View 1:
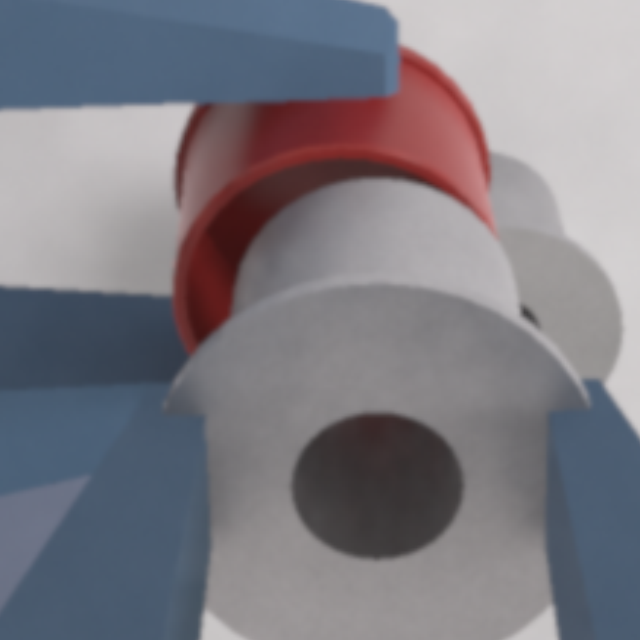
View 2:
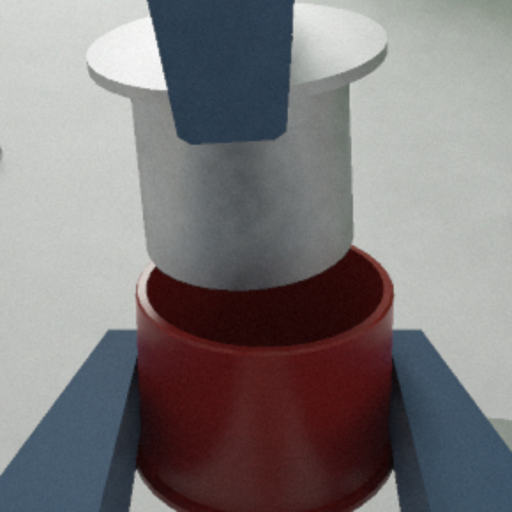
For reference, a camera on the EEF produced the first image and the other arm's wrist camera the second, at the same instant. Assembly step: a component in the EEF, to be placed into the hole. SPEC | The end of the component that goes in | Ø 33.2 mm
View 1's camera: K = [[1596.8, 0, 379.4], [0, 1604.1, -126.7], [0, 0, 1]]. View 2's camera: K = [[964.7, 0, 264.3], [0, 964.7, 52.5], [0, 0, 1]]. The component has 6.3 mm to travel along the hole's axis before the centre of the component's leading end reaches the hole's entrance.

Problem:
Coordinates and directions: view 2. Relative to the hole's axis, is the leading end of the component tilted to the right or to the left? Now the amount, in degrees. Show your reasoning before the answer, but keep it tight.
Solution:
Leading end at (250, 234)
10 mm back along its center line: (246, 177)
If it were straight, that would be at (249, 176)
The difference has a component of 3.6 px to the left
At about 6.35 px/mm, that's 3.6 / 6.35 = 0.6 mm
Its back end leans asin(0.6 / 10) = 3° that way, so its leading end points to the right
=> 3° right

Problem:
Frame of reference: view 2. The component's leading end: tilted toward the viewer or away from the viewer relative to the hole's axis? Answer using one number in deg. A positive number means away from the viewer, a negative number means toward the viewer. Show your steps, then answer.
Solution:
Leading end at (250, 234)
10 mm back along its center line: (246, 177)
If it were straight, that would be at (249, 176)
The difference has a component of 1.2 px toward the viewer
At about 2.41 px/mm, that's 1.2 / 2.41 = 0.5 mm
Its back end leans asin(0.5 / 10) = 3° that way, so its leading end points away from the viewer
=> 3

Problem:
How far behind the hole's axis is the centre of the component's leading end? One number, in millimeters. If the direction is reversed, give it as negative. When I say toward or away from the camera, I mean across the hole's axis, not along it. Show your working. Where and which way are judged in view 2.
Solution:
View 2: leading end at (250, 234), hole at (264, 281)
View 1: leading end at (375, 307), hole at (339, 294)
Let g be the gap along the axis, d the offset away from view 2's camera, and s the offset to the right in view 2
s ≈ -2.3 mm
In view 2 it looks 7.4 mm out along the axis: 0.88 g + 0.47 d = 7.4
In view 1 it looks 4.2 mm across the axis (right is positive): 1.0 d - 0.04 s = 4.2
Solving: g = 6.2 mm, d = 4.1 mm
=> 4.1

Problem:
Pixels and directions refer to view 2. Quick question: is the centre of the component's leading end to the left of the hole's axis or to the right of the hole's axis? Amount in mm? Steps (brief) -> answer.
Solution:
Leading end at (250, 234), hole at (264, 281)
Gap along the axis ≈ 6.3 mm
Pushed straight in, it lands at (250, 269)
Its miss has a component of 14.5 px to the left
Scale that way ≈ 6.25 px/mm
Offset = 14.5 / 6.25 = 2.3 mm
=> 2.3 mm left
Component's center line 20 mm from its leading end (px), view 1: (376, 410)
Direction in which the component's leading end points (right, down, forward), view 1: [-0.01, -0.28, 0.96]
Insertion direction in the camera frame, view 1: [-0.06, -0.33, 0.94]
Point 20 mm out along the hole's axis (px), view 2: (264, 163)
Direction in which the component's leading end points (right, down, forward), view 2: [0.06, 0.95, 0.30]
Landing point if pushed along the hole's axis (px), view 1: (372, 276)
